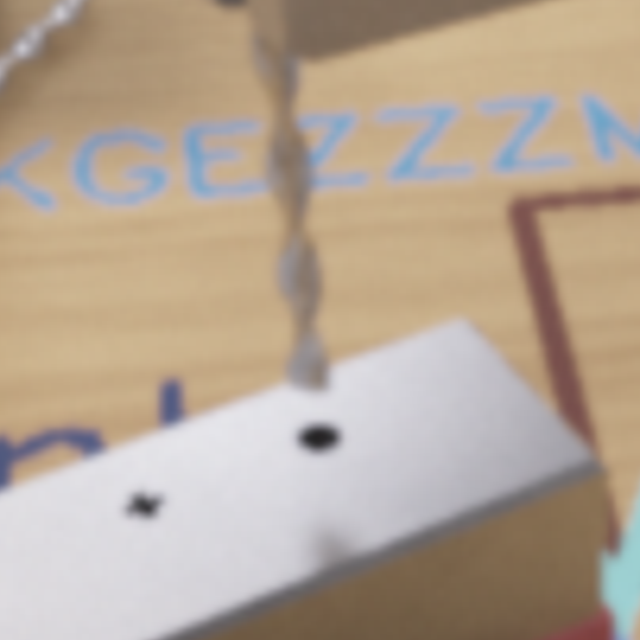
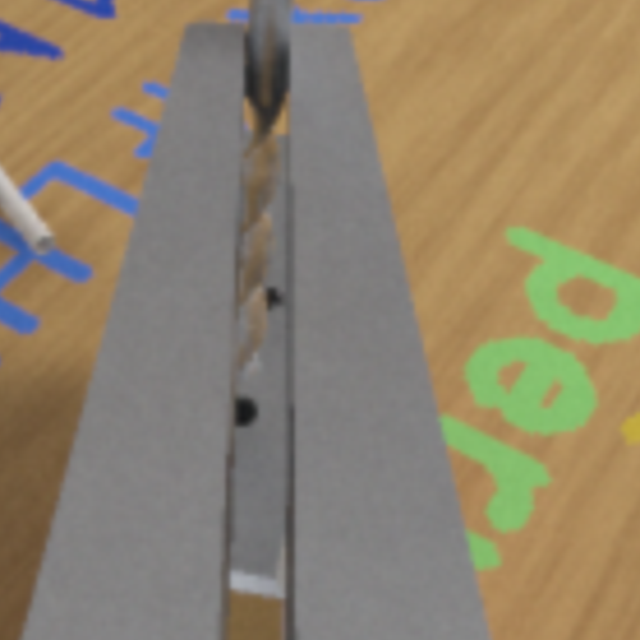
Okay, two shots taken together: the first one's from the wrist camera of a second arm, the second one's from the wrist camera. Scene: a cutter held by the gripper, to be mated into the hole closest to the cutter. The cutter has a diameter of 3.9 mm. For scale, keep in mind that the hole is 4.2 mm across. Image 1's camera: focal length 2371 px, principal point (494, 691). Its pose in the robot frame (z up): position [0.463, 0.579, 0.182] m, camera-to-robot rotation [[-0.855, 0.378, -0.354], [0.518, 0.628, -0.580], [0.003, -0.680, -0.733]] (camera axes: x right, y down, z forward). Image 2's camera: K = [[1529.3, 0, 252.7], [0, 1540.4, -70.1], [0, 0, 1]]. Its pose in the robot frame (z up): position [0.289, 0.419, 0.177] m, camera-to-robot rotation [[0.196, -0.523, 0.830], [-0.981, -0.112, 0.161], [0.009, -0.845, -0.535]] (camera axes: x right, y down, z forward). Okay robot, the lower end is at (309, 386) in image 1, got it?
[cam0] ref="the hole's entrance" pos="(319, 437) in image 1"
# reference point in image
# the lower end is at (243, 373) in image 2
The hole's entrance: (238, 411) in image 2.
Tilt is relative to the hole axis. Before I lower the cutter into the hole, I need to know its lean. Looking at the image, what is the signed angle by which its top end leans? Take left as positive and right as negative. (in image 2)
-3°

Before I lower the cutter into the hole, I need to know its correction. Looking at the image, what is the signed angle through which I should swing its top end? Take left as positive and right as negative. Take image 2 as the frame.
3°

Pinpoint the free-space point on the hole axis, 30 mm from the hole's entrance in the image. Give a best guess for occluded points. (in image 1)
(299, 134)

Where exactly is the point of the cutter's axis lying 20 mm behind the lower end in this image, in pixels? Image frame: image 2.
(254, 230)

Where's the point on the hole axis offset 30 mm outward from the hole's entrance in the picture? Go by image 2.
(239, 195)

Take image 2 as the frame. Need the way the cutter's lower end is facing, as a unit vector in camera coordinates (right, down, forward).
[-0.06, 0.84, 0.54]

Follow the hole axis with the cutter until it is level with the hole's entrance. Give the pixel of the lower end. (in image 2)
(243, 409)

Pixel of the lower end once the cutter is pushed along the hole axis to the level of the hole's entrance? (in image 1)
(312, 436)
